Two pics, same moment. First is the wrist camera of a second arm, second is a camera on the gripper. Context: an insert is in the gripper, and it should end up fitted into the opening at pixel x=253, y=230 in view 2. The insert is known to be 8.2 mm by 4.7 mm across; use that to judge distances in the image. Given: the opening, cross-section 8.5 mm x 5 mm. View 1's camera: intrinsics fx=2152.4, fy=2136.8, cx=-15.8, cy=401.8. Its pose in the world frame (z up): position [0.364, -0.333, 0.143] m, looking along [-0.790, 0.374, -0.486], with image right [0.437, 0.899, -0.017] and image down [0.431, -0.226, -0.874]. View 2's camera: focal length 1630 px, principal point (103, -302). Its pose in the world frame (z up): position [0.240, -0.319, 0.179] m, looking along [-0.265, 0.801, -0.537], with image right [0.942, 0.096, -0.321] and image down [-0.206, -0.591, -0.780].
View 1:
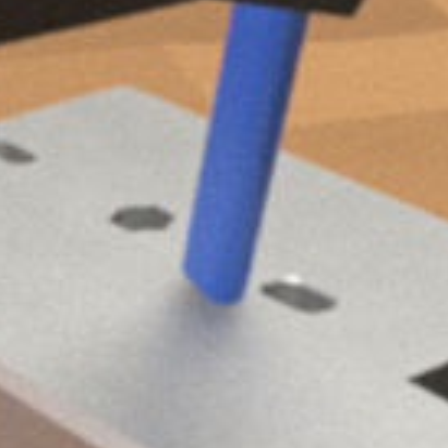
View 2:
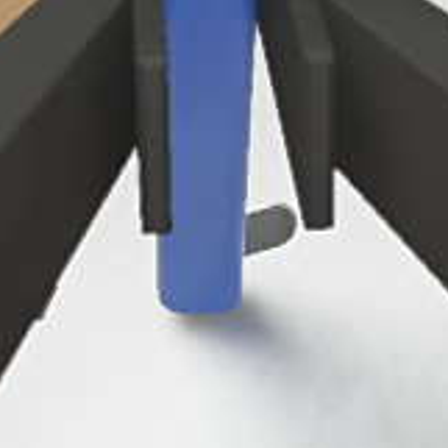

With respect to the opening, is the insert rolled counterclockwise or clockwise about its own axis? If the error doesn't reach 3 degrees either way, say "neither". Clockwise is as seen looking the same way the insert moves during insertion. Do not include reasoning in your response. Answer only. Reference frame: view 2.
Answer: clockwise
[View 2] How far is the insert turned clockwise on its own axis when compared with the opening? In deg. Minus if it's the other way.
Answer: +5
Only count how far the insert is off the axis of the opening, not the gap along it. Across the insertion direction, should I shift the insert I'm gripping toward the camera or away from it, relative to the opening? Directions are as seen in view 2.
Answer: I should shift it away from the camera.
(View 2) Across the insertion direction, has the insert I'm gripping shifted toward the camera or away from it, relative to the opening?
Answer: It has shifted toward the camera.
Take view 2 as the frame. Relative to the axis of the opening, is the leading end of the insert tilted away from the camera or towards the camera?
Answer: away
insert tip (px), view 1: (213, 278)
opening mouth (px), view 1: (298, 294)
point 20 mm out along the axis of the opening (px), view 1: (309, 111)
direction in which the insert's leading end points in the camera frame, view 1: [-0.08, 0.69, 0.72]
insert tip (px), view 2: (199, 291)
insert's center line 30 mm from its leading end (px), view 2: (203, 95)
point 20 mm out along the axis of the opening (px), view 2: (195, 100)
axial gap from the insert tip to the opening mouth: 1 mm
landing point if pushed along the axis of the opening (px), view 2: (203, 299)
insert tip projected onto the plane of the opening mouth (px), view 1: (212, 290)
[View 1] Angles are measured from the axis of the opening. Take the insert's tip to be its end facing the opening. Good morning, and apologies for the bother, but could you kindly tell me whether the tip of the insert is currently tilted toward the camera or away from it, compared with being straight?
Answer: Away
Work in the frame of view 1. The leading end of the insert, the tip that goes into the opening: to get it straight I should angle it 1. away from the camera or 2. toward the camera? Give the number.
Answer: 2
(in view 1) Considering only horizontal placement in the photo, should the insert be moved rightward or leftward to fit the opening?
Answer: It should be moved rightward.
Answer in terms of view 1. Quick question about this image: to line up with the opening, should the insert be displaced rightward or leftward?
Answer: It should be displaced rightward.
